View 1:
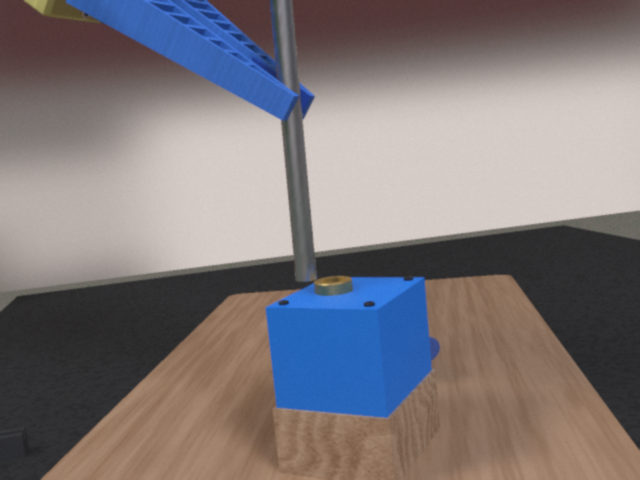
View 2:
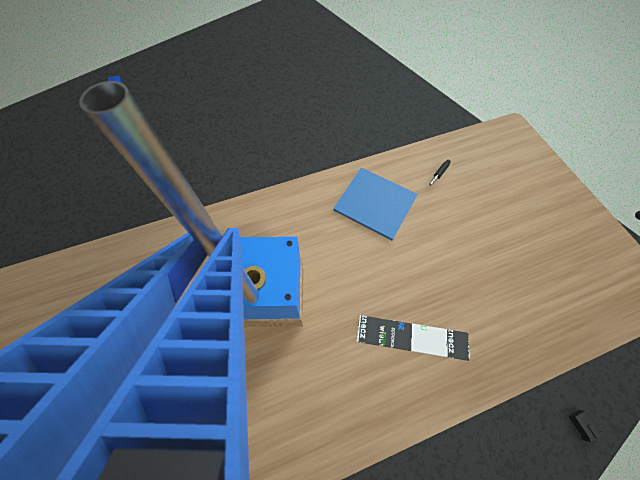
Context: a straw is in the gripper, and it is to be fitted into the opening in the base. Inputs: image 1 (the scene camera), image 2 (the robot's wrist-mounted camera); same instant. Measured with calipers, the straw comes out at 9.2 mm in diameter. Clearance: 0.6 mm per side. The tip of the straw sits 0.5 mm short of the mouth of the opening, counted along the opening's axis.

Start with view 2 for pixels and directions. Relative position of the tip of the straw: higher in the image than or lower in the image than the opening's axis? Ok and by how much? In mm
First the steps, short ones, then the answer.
Tip at (252, 295), opening at (252, 277)
Gap along the axis ≈ 0.5 mm
Pushed straight in, it lands at (252, 296)
Its miss has a component of 18.9 px toward the bottom of the picture
Scale that way ≈ 1.54 px/mm
Offset = 18.9 / 1.54 = 12.3 mm
Answer: lower, 12.3 mm

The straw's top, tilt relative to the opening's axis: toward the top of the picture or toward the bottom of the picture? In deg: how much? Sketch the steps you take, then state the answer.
Tip at (252, 295)
50 mm back along its center line: (231, 268)
If it were straight, that would be at (232, 268)
The difference has a component of 0.8 px toward the top of the picture
At about 1.99 px/mm, that's 0.8 / 1.99 = 0.4 mm
Its top leans asin(0.4 / 50) = 0° that way
Answer: 0°
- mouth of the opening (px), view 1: (332, 280)
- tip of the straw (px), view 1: (306, 279)
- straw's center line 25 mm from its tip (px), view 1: (301, 222)
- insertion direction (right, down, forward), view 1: [0.10, 0.99, 0.14]
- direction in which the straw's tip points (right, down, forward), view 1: [0.09, 0.99, 0.14]
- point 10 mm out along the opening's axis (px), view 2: (249, 272)
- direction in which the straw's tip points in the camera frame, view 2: [0.00, 0.44, 0.90]
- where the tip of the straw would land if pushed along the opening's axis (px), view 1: (306, 280)

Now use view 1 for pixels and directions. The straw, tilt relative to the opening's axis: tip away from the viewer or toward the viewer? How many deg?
0°
